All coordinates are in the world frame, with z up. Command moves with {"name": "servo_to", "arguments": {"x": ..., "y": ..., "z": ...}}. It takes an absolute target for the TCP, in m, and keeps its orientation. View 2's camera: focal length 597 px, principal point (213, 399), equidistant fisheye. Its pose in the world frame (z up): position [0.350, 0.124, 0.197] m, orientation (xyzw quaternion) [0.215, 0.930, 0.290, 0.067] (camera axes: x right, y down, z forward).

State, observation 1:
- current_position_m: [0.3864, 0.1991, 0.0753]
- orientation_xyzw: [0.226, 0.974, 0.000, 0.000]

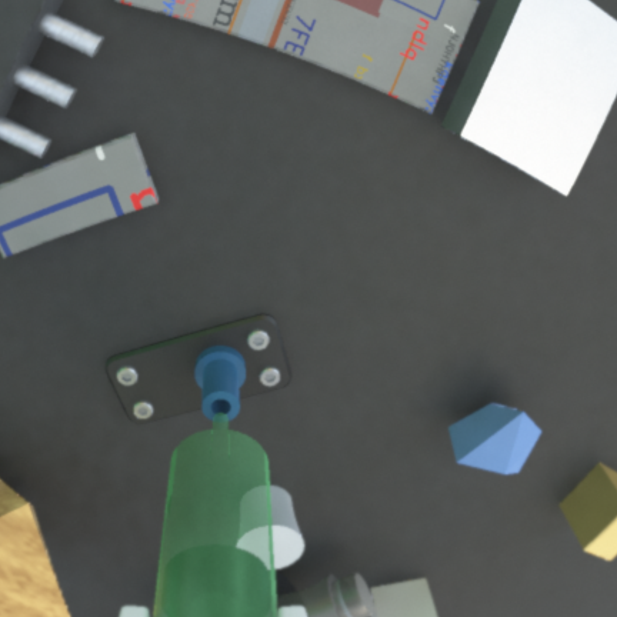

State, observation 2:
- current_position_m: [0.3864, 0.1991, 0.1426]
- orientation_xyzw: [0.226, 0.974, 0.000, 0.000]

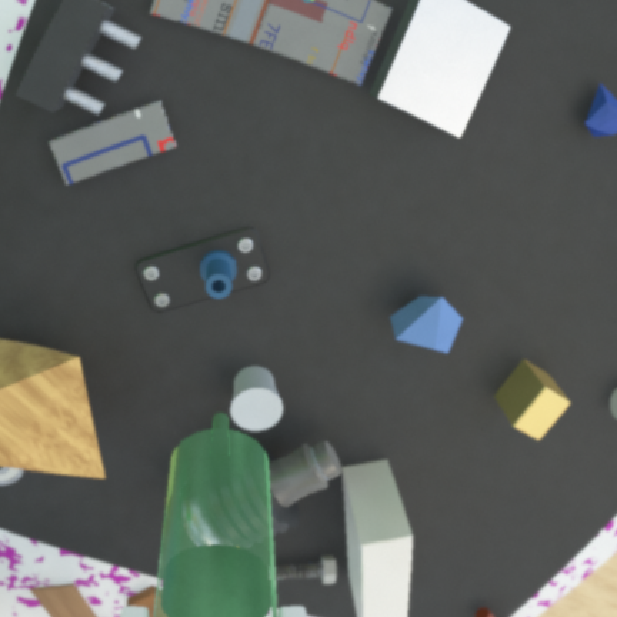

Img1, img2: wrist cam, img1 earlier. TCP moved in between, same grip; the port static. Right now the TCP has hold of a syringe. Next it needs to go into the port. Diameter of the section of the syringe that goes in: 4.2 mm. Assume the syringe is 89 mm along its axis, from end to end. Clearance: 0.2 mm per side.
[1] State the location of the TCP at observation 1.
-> [0.3864, 0.1991, 0.0753]
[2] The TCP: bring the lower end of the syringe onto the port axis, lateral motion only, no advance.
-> {"name": "servo_to", "arguments": {"x": 0.3853, "y": 0.1968, "z": 0.1426}}
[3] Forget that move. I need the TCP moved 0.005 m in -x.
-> {"name": "servo_to", "arguments": {"x": 0.3814, "y": 0.1991, "z": 0.1426}}
